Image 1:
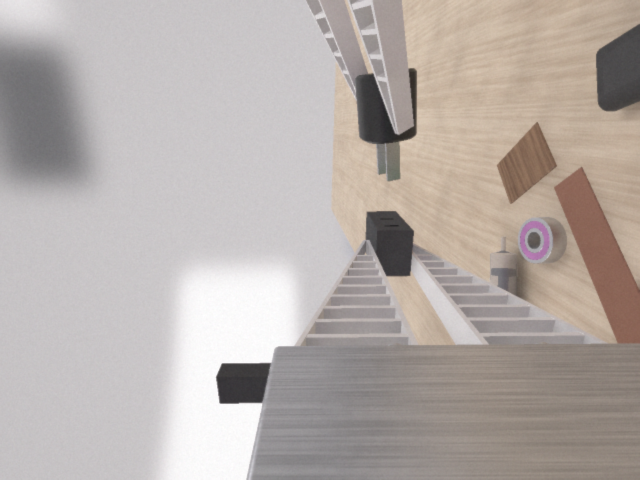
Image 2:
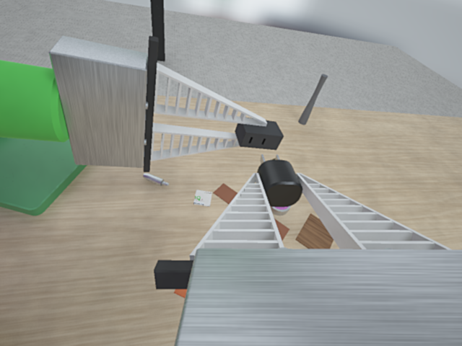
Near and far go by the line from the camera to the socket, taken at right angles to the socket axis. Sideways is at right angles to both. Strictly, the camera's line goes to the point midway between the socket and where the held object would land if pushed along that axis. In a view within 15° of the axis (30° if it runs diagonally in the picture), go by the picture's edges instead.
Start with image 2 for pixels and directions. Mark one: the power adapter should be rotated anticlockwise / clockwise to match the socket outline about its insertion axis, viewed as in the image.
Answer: clockwise

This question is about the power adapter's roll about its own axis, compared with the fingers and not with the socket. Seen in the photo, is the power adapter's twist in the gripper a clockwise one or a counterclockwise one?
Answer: It's a clockwise twist.

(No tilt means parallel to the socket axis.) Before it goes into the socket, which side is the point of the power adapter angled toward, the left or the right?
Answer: It's angled toward the right.

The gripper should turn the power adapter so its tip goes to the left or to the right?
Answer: So the tip goes to the left.

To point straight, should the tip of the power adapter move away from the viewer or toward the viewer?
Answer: toward

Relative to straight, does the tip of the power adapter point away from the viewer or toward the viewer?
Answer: away

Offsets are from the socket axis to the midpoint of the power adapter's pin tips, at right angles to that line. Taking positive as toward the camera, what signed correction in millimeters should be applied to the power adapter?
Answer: +1.9 mm

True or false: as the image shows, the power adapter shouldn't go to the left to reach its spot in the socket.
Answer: False

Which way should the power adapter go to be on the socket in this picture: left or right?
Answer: left
